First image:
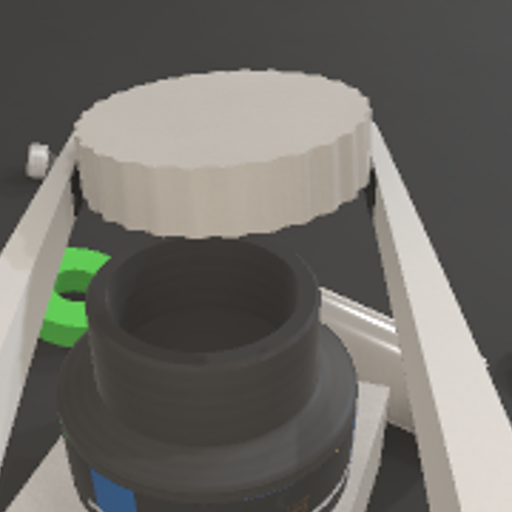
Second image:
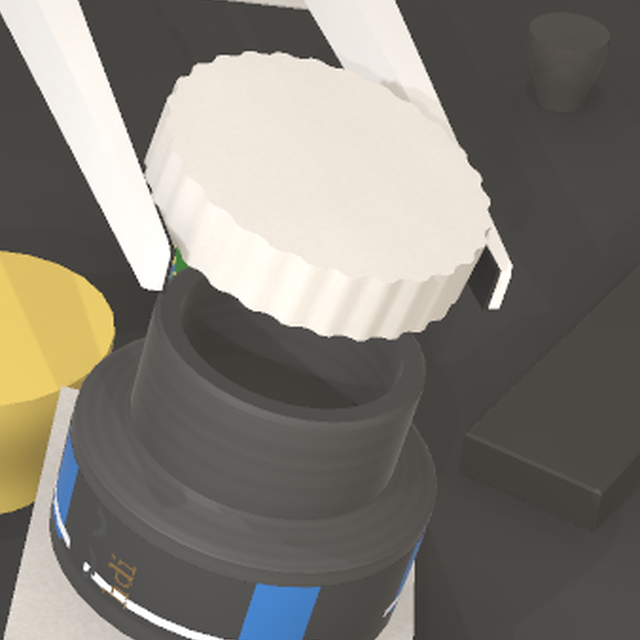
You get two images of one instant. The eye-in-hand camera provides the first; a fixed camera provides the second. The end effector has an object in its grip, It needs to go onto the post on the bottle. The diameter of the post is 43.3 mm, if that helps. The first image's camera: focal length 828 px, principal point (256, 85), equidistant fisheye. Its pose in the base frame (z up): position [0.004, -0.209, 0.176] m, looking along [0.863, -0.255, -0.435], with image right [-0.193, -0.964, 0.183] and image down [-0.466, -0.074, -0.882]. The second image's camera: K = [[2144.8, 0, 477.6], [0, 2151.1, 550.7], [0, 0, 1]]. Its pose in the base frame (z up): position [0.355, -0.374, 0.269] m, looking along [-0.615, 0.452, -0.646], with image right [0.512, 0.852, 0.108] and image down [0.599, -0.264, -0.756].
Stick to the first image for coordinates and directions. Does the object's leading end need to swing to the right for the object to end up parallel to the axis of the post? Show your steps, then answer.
Leading end at (226, 172)
10 mm back along its center line: (221, 117)
If it were straight, that would be at (225, 119)
The difference has a component of 3.6 px to the left
At about 6.0 px/mm, that's 3.6 / 6.0 = 0.6 mm
Its rear end leans asin(0.6 / 10) = 3° that way, so its leading end points to the right
Answer: no
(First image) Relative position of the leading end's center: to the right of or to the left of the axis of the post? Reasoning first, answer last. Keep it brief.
Leading end at (226, 172), post at (202, 289)
Gap along the axis ≈ 23.0 mm
Pushed straight on, it lands at (228, 280)
Its miss has a component of 26.5 px to the right
Scale that way ≈ 5.45 px/mm
Offset = 26.5 / 5.45 = 4.9 mm
Answer: right
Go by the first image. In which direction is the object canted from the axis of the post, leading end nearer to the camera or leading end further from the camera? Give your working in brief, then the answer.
If it were straight, the object would be seen about 61° from end-on
It's seen about 67° from end-on
Its rear end leans 67 - 61 = 6° further from the camera, so its leading end points nearer to the camera
Answer: nearer
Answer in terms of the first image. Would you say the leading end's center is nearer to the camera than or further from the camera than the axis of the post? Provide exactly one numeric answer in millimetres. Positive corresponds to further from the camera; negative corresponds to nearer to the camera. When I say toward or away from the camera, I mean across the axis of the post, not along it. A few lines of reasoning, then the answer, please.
The first image: leading end at (226, 172), post at (202, 289)
The second image: leading end at (306, 220), post at (293, 335)
Let g be the gap along the axis, d the offset away from the first image's camera, and s the offset to the right in the first image
s ≈ 4.9 mm
In the first image it looks 19.8 mm out along the axis: 0.8 g + 0.6 d - 0.01 s = 19.8
In the second image it looks 16.4 mm out along the axis: 0.82 g - 0.5 d - 0.27 s = 16.4
Solving: g = 23.0 mm, d = 2.4 mm
Answer: +2.4
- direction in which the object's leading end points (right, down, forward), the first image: [0.07, 0.96, 0.29]
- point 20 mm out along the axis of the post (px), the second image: (326, 228)
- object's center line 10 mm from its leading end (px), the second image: (330, 168)
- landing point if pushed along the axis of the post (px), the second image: (269, 344)
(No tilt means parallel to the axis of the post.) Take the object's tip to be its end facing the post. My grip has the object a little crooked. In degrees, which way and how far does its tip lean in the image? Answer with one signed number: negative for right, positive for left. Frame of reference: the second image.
6°
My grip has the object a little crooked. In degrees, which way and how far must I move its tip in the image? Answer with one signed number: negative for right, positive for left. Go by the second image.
-6°
